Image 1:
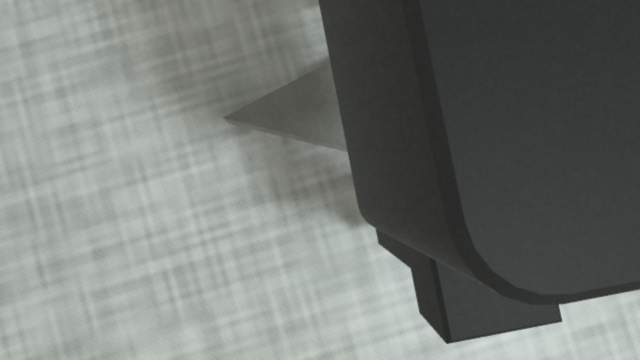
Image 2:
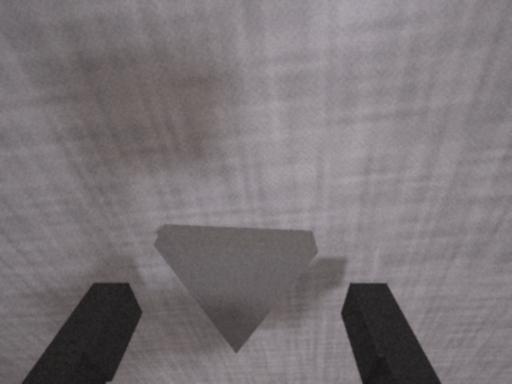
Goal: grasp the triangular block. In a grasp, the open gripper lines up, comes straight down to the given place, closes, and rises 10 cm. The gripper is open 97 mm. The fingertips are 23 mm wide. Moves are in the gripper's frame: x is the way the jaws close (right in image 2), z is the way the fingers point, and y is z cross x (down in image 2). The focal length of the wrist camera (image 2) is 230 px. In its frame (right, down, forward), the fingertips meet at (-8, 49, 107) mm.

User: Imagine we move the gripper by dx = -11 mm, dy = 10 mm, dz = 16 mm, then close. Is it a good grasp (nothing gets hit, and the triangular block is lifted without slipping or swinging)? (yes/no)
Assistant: yes

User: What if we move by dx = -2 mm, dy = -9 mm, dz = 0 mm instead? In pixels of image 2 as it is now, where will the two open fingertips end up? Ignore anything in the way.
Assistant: (126, 285) and (343, 285)

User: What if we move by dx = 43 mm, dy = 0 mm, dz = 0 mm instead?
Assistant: (228, 297) and (439, 298)
